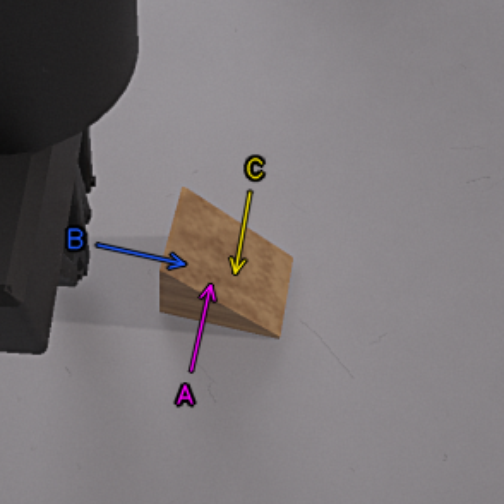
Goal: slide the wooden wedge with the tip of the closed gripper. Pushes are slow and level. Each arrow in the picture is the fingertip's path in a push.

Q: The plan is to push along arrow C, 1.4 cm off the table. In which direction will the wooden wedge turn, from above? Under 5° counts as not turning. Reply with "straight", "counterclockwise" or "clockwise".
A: clockwise

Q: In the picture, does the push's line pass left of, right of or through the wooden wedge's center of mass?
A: Right of it

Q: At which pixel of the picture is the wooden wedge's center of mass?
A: [212, 267]

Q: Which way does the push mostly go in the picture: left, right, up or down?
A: down
